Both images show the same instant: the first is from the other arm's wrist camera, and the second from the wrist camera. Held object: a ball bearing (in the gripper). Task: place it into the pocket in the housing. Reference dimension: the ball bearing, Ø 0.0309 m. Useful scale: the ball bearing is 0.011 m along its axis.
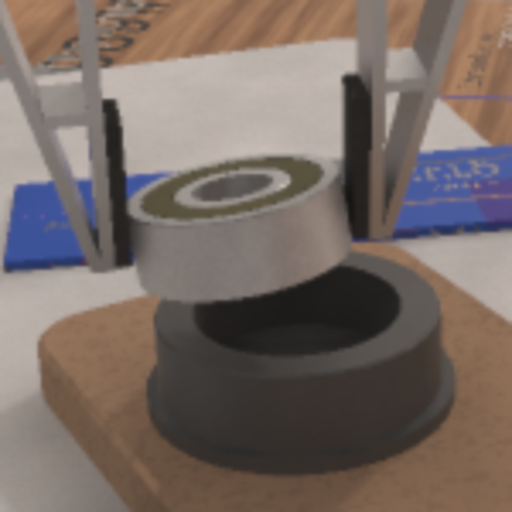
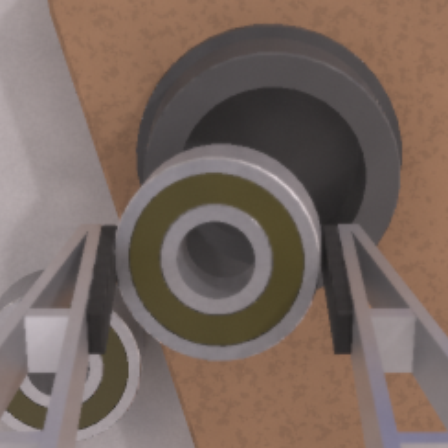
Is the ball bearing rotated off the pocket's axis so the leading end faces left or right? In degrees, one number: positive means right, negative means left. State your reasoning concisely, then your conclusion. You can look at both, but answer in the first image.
Leading end at (245, 259)
10 mm back along its center line: (233, 193)
If it were straight, that would be at (241, 194)
The difference has a component of 8.5 px left
At about 7.1 px/mm, that's 8.5 / 7.1 = 1.2 mm
Its back end leans asin(1.2 / 10) = 7° that way, so its leading end points right
So: 7

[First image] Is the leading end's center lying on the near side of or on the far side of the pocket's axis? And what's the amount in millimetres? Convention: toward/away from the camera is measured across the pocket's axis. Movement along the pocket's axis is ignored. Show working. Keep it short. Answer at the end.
The first image: leading end at (245, 259), pocket at (297, 306)
The second image: leading end at (223, 241), pocket at (272, 178)
Let g be the gap along the axis, d the offset away from the first image's camera, and s the offset to the right in the first image
s ≈ -7.1 mm
In the first image it looks 7.0 mm out along the axis: 0.9 g + 0.44 d + 0.01 s = 7.0
In the second image it looks 8.7 mm out along the axis: 0.32 g - 0.91 d + 0.27 s = 8.7
Solving: g = 11.6 mm, d = -7.6 mm
So: Near side, 7.6 mm

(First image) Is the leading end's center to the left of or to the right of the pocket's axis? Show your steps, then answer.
Leading end at (245, 259), pocket at (297, 306)
Gap along the axis ≈ 11.7 mm
Pushed straight in, it lands at (250, 332)
Its miss has a component of 48.3 px left
Scale that way ≈ 6.8 px/mm
Offset = 48.3 / 6.8 = 7.1 mm
So: Left

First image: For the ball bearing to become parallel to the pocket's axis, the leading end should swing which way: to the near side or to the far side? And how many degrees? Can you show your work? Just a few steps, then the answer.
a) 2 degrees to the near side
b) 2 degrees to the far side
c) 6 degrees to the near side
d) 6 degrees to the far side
Leading end at (245, 259)
10 mm back along its center line: (233, 193)
If it were straight, that would be at (241, 194)
The difference has a component of 2.7 px to the far side
At about 2.72 px/mm, that's 2.7 / 2.72 = 1.0 mm
Its back end leans asin(1.0 / 10) = 6° that way, so its leading end points to the near side
So: d

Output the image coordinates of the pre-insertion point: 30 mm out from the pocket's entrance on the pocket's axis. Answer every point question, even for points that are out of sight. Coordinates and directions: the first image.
(287, 118)

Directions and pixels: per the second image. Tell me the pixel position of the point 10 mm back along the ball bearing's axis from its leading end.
(216, 258)

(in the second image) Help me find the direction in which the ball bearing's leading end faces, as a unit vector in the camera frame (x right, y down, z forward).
[0.11, -0.08, 0.99]

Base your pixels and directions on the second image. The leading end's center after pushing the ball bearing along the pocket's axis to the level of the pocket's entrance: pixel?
(222, 215)
